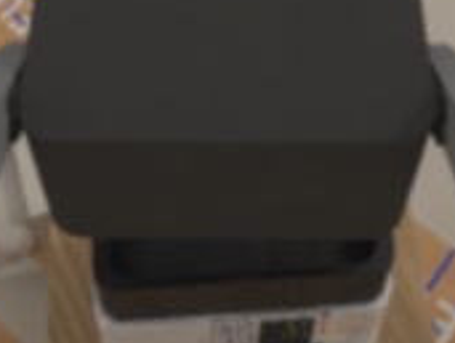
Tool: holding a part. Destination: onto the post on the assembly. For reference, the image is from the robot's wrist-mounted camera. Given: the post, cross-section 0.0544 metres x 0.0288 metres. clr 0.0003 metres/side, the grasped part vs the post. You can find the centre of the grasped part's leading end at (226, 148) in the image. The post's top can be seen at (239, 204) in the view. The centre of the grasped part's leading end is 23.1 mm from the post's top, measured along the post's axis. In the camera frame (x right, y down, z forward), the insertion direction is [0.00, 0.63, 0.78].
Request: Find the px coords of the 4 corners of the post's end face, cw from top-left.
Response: (92, 143), (373, 124), (399, 270), (91, 292)
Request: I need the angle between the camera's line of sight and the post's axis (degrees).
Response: 23
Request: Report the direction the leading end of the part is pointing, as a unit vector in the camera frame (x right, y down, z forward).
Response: [0.00, 0.63, 0.78]
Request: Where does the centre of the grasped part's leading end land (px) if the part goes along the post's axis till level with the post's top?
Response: (226, 204)
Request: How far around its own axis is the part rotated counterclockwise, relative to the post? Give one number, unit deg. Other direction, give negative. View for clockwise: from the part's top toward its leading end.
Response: -4
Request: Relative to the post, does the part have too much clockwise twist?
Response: Yes.
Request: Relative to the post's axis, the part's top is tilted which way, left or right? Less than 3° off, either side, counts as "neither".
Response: neither
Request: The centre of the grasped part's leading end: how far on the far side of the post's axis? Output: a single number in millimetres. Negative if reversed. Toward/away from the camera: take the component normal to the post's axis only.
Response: 0
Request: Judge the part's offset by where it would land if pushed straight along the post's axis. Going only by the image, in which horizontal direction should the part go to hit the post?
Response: Rightward
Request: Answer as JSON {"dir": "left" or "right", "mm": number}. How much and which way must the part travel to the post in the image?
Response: {"dir": "right", "mm": 2}
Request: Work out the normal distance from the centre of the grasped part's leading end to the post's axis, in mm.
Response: 3
